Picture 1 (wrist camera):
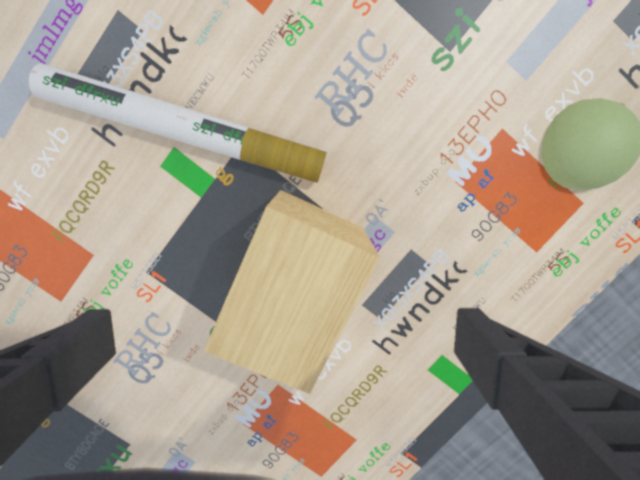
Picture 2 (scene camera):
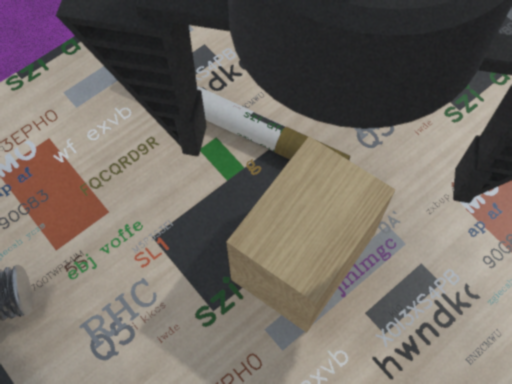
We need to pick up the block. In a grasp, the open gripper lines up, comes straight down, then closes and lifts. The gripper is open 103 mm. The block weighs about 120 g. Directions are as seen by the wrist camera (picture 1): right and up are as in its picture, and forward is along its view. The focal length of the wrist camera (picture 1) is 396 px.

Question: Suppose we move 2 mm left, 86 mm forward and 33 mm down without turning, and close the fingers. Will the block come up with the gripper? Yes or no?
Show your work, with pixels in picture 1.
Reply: Open fingertips: (196, 356) and (394, 355)
Their height above the table: 23 mm
Way in: clear.
The fingers overlap it by 37 mm from their tips.
They meet a corner or a slope.
That's too steep for friction to hold.
Answer: No
